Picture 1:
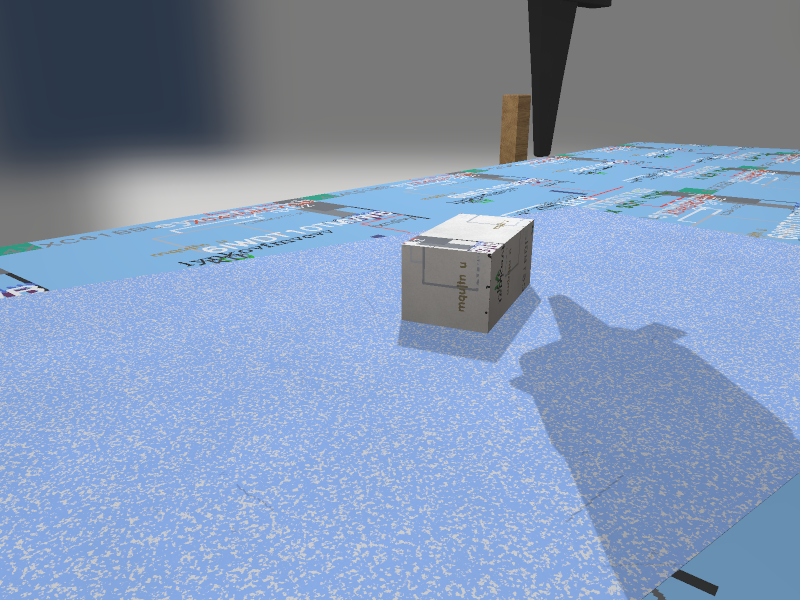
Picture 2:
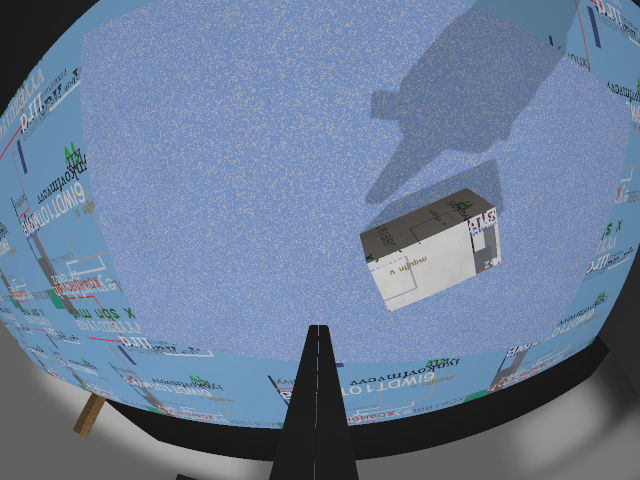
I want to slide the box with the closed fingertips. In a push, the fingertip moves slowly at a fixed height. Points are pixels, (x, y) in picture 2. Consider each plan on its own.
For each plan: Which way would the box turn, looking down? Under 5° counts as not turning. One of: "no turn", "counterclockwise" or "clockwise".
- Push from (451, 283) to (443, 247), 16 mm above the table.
counterclockwise
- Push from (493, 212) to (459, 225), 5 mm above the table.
no turn
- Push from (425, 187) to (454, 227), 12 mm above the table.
clockwise
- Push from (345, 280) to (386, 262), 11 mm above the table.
no turn
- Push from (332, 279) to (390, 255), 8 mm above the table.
no turn
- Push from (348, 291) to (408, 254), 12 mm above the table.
no turn
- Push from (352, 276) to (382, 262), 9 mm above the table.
no turn
